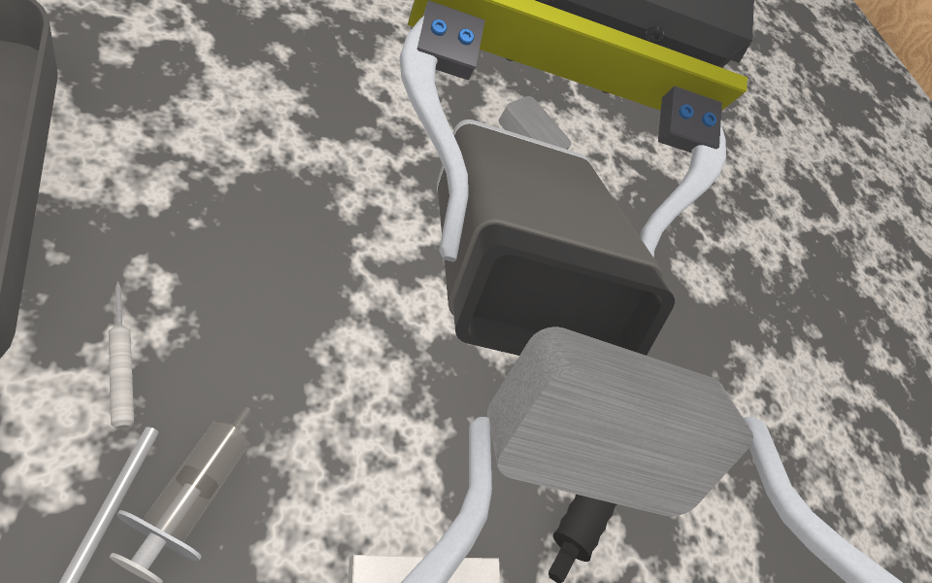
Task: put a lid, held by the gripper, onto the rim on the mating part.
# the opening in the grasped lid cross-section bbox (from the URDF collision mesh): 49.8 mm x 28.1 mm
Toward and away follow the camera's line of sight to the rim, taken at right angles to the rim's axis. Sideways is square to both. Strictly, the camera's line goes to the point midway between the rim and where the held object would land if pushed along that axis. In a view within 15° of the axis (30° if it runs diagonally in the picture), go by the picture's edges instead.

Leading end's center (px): (606, 401)
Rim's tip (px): (565, 316)
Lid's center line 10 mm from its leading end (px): (619, 432)
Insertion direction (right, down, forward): [-0.07, -0.50, 0.86]
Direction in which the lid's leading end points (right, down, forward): [-0.11, -0.54, 0.83]
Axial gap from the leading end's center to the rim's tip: 13.9 mm
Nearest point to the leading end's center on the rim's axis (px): (577, 350)
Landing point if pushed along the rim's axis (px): (592, 366)
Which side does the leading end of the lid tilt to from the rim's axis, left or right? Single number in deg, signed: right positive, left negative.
-1
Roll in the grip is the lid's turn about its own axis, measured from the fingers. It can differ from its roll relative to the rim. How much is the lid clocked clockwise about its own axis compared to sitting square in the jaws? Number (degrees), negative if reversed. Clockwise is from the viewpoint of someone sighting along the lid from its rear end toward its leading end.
26
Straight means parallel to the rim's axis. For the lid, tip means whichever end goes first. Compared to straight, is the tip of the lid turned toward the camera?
Yes
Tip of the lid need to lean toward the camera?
No
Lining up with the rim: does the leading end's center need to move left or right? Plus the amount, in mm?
2.0 mm left
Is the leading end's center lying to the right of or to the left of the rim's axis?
Right
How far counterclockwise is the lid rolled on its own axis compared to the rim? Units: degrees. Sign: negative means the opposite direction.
-6
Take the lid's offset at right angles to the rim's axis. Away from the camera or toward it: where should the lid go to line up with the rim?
Toward it
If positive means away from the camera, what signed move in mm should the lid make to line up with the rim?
-17.0 mm
